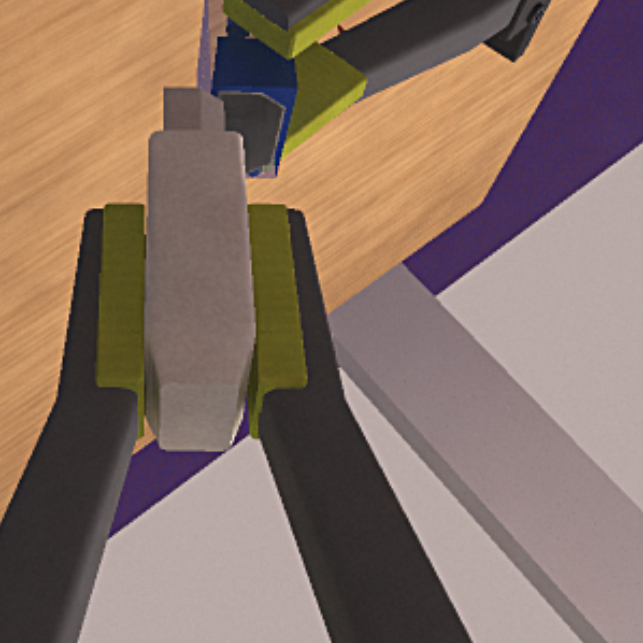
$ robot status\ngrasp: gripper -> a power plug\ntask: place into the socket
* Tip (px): (192, 131)
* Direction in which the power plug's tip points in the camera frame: [0.01, -0.78, 0.62]
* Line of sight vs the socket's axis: 49.1 degrees
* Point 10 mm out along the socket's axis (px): (249, 184)
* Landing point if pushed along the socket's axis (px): (191, 126)
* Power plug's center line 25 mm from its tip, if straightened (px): (196, 264)
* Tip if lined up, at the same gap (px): (246, 140)
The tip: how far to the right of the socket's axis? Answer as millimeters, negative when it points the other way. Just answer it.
-8
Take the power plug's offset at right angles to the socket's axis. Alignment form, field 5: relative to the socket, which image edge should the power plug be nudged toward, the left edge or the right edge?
Right edge
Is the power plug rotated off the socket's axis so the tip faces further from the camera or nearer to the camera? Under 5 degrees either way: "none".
Further
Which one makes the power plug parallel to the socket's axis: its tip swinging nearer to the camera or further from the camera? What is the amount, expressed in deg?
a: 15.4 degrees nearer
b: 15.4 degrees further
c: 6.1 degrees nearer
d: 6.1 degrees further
c
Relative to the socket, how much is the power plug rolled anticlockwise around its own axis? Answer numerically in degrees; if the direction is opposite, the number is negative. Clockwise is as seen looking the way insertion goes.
2.0
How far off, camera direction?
3 mm too close to the camera.
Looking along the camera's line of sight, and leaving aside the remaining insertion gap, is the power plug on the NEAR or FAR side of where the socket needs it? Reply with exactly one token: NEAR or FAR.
NEAR
